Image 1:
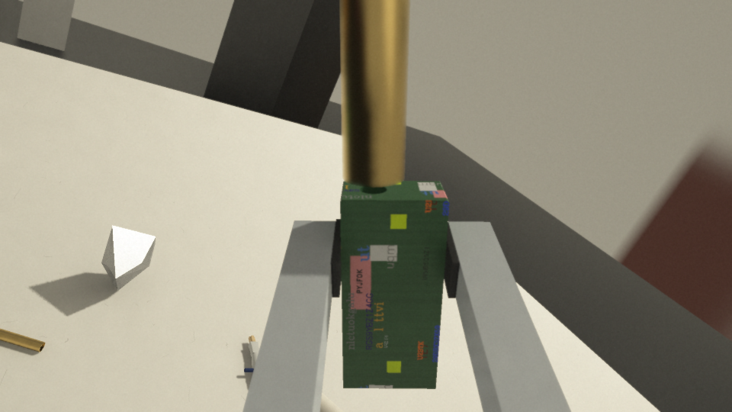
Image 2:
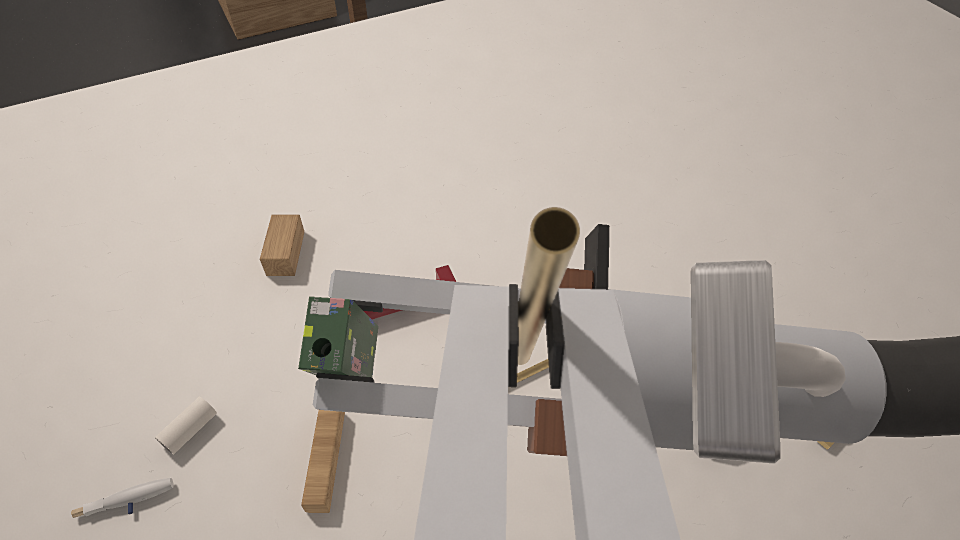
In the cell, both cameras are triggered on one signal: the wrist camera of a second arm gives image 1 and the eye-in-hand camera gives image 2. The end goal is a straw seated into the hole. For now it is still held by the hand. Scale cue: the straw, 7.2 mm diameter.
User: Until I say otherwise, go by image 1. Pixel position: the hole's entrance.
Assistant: [373, 189]
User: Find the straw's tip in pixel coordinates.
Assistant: [373, 176]
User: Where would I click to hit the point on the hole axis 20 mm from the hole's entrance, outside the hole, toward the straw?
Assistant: [374, 121]
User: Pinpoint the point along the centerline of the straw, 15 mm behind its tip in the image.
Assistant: [374, 41]
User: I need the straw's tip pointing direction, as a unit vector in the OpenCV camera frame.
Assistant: [0.00, 0.93, 0.36]
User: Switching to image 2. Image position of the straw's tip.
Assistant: [520, 354]
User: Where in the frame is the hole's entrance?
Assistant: [321, 347]
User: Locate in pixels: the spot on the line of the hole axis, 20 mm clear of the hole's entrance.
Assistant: [308, 339]
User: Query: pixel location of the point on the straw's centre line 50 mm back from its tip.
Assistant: [526, 331]
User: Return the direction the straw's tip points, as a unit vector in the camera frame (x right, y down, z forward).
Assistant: [0.03, 0.26, 0.97]
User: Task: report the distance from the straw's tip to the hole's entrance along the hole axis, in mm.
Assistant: 30 mm
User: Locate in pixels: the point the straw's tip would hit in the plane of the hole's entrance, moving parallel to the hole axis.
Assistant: [517, 364]
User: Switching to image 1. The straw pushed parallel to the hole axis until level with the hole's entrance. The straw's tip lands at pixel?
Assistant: [371, 380]
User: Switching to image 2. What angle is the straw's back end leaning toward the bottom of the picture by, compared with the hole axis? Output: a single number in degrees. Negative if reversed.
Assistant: 0
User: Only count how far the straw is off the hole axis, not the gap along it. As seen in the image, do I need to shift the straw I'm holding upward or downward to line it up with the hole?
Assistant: upward
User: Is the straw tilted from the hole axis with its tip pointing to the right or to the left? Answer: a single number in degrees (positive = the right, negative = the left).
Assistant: 0
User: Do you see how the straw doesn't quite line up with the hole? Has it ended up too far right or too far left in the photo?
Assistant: It's ended up too far right.
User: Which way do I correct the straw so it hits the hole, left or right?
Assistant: left
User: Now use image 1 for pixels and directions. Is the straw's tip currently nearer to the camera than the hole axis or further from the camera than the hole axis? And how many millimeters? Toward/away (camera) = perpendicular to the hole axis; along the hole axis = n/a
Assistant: nearer, 80 mm
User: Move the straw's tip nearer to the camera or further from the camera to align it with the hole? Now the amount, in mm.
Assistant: further, 80 mm
